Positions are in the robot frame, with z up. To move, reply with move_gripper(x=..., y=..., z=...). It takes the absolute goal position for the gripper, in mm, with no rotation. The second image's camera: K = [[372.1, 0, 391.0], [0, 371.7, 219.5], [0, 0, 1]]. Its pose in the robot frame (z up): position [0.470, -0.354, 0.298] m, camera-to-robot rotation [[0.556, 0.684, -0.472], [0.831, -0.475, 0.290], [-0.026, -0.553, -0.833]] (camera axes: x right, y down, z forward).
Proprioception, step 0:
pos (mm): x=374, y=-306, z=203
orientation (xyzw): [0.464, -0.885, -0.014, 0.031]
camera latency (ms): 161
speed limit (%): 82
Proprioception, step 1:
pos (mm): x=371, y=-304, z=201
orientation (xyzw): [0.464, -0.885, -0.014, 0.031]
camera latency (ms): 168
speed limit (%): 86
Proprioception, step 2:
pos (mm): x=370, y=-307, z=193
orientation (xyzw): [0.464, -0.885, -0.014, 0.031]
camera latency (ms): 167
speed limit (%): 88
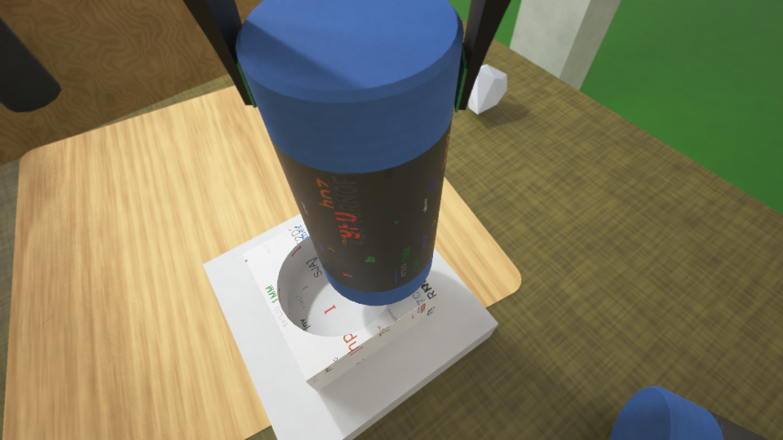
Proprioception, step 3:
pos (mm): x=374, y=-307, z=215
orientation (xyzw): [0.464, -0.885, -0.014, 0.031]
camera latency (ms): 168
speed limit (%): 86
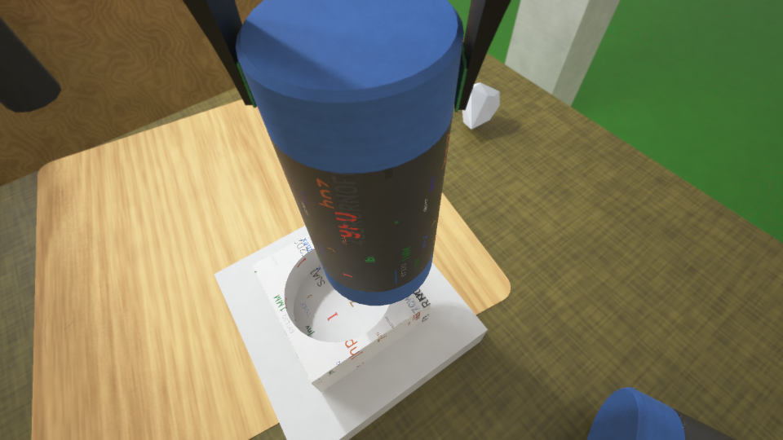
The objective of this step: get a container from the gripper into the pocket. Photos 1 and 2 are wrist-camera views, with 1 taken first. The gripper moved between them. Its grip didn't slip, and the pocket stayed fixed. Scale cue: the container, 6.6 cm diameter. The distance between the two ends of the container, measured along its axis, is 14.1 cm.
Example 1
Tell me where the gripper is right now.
x=374, y=-307, z=215
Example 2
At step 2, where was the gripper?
x=370, y=-307, z=193
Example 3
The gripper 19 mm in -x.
move_gripper(x=355, y=-307, z=215)
